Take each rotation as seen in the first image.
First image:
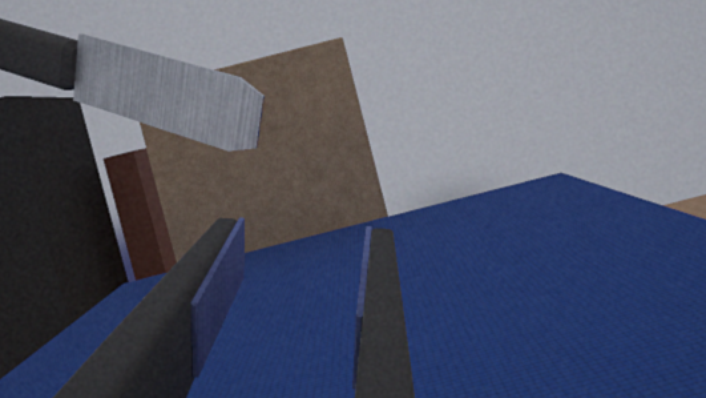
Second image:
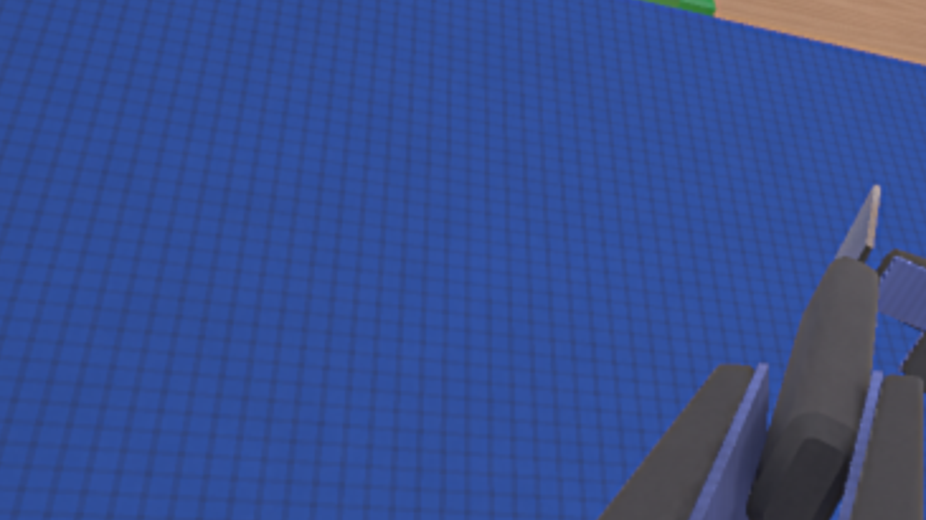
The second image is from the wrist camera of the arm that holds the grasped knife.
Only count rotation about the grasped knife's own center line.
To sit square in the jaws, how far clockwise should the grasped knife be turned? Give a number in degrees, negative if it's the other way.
25
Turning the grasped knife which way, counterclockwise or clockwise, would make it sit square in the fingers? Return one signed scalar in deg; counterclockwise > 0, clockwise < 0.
-25
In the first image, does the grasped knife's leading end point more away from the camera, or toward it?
Toward
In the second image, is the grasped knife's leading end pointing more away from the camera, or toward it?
Away
